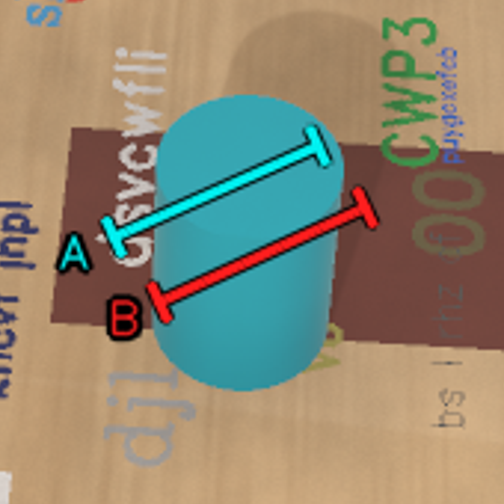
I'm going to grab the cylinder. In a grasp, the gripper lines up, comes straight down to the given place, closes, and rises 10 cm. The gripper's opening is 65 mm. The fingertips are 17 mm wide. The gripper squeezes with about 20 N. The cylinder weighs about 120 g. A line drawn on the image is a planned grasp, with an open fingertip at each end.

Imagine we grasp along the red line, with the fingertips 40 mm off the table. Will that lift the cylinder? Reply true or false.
true
